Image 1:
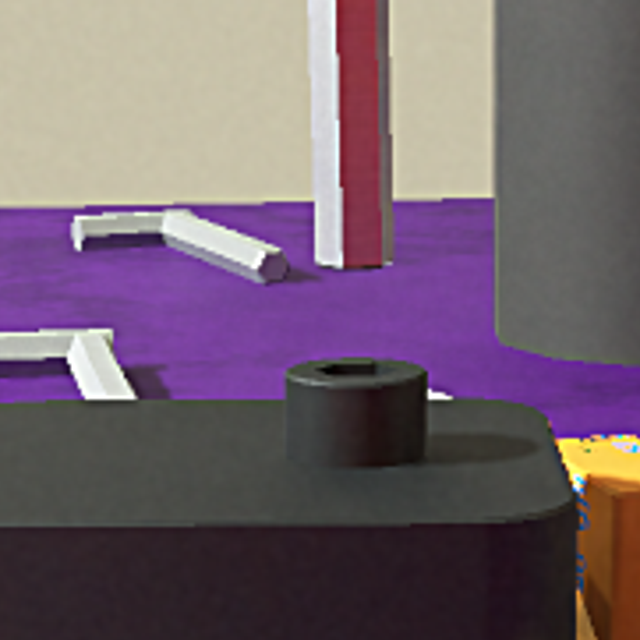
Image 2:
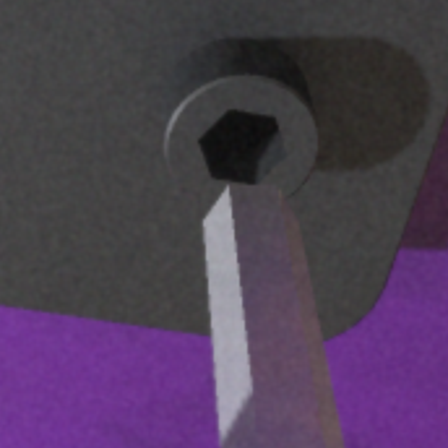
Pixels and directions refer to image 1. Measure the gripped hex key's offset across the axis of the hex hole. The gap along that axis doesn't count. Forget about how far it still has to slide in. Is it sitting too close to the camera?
Yes

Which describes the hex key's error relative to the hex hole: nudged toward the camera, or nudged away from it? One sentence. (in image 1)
It's nudged toward the camera.
